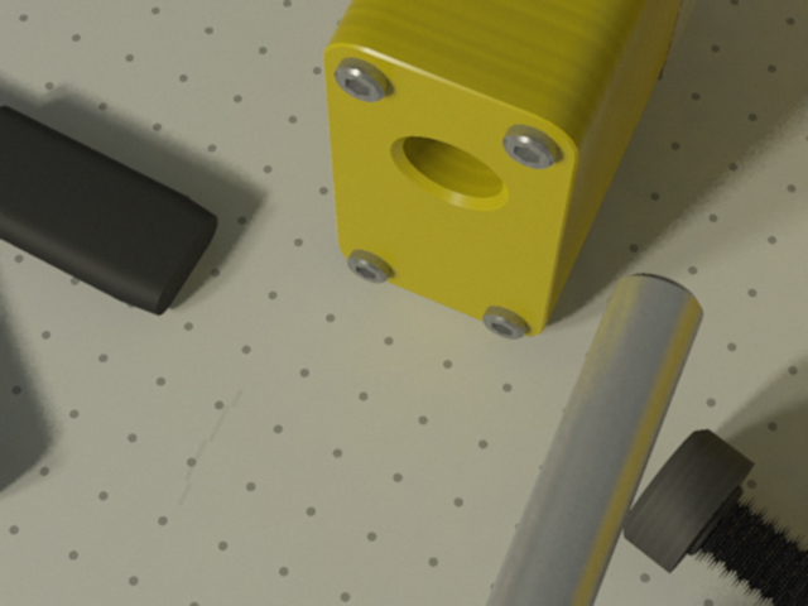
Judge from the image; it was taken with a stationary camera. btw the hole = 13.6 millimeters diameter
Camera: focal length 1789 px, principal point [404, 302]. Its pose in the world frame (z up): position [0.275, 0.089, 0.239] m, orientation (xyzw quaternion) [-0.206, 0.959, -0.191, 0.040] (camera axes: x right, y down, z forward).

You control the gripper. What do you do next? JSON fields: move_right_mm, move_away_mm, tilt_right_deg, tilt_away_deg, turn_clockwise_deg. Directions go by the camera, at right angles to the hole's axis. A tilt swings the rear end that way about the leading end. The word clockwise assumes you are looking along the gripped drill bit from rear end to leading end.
{"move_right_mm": -29.5, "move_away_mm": 3.4, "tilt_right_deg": -1, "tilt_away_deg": 2, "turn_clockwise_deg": 0}

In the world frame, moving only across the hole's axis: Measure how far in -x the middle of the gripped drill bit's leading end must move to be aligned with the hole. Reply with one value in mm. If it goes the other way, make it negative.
-29.7

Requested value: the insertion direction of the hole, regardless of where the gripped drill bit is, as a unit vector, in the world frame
[0.00, -1.00, 0.00]

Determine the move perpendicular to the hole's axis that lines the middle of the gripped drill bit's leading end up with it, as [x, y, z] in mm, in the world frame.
[29.7, 0.0, -0.4]

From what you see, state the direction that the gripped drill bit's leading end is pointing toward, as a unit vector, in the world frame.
[0.03, -1.00, -0.02]
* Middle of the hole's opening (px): [448, 174]
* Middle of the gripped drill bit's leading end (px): [662, 293]
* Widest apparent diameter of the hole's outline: 110 px
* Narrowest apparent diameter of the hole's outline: 46 px
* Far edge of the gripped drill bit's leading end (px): [653, 306]
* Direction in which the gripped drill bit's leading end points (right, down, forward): [0.39, -0.84, 0.38]
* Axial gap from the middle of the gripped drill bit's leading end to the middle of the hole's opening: 4.2 mm
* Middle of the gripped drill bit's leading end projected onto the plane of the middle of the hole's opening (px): [674, 263]
